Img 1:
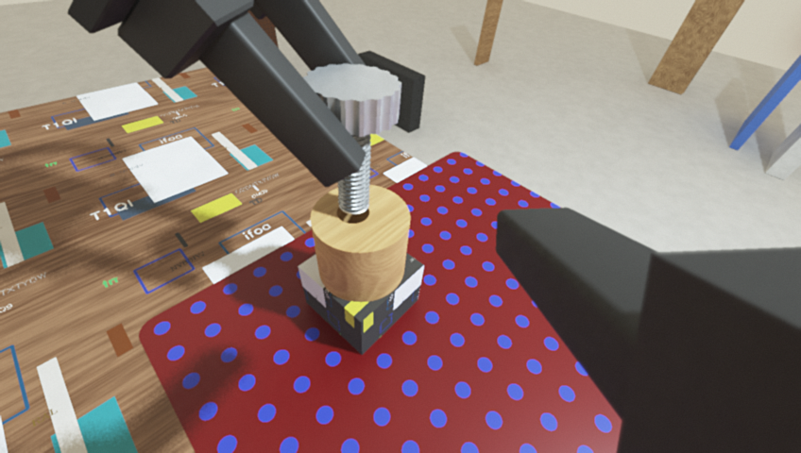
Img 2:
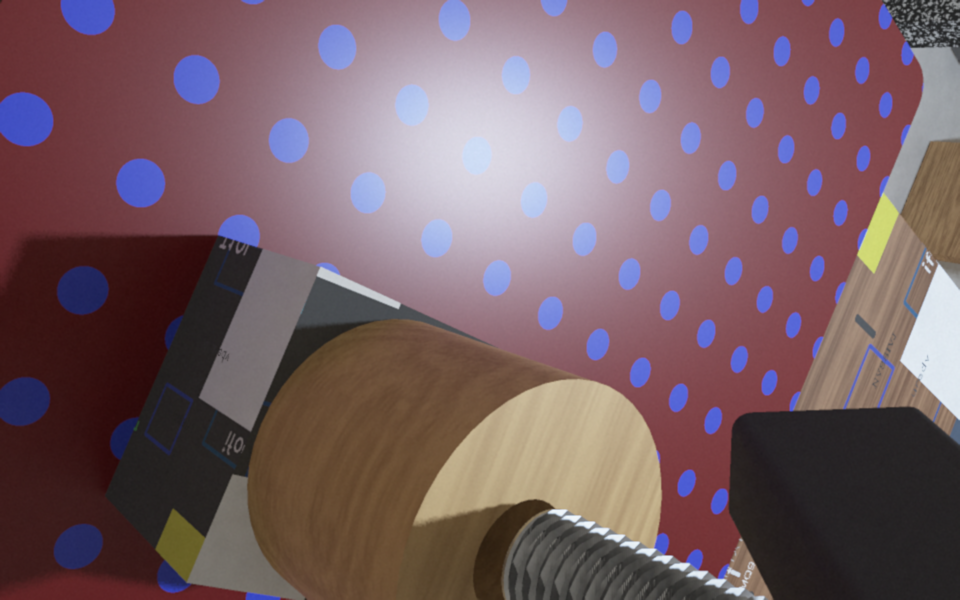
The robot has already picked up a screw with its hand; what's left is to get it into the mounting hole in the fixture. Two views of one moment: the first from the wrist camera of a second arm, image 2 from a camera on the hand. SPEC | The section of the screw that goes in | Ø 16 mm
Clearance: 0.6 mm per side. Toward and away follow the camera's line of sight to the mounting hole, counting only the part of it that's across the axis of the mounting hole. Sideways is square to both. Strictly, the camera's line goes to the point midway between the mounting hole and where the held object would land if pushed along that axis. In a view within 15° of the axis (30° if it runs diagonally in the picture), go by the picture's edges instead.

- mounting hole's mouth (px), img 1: (353, 212)
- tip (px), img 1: (353, 205)
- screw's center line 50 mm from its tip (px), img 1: (353, 113)
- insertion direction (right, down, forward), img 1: [-0.07, 0.70, 0.71]
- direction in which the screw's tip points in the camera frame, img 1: [-0.08, 0.73, 0.68]
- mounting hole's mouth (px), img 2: (520, 557)
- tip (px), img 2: (541, 562)
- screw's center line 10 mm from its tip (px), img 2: (595, 590)
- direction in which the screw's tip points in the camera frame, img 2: [-0.64, -0.14, 0.76]
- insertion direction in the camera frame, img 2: [-0.63, -0.18, 0.75]
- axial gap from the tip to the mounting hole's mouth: 4.1 mm
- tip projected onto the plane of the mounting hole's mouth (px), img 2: (521, 550)
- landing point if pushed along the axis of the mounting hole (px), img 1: (354, 211)

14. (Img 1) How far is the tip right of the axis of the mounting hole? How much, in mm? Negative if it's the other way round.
0.5

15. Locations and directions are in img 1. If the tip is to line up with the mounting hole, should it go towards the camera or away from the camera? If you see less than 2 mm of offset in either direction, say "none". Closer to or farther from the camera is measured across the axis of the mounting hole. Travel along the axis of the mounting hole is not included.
none

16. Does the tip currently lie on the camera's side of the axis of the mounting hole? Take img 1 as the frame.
no

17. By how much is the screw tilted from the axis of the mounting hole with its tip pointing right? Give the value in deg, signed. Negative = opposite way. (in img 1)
-1

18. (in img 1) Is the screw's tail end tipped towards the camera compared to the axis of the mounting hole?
no

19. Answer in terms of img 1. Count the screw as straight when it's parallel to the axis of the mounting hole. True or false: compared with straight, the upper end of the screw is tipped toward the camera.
False

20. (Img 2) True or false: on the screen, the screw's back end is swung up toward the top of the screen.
True

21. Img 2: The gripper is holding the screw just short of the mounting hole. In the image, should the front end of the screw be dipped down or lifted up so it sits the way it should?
up
